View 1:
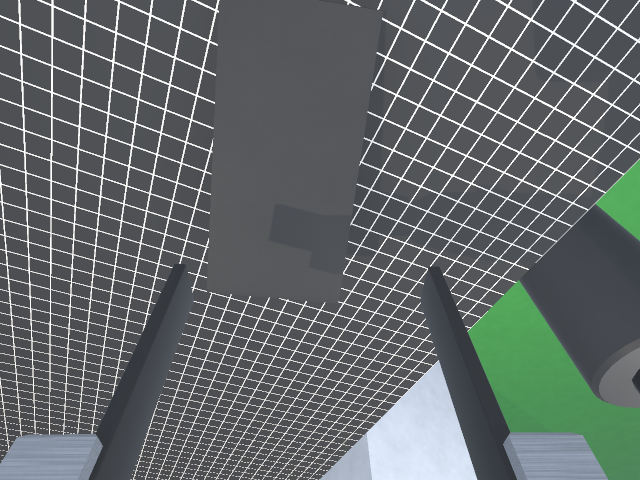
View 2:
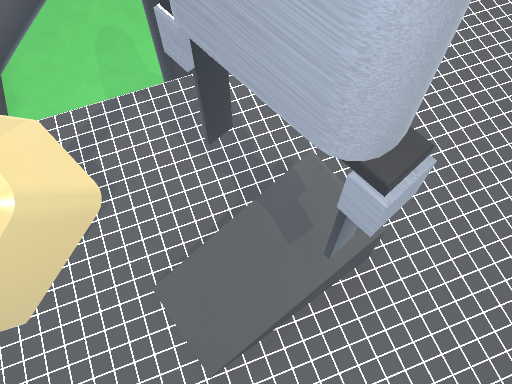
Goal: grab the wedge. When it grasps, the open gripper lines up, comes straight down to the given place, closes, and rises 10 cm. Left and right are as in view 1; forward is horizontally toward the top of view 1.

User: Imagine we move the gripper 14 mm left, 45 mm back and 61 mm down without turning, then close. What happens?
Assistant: It slips out as the fingers close.

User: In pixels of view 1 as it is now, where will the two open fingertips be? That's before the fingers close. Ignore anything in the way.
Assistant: [214, 265] and [353, 266]
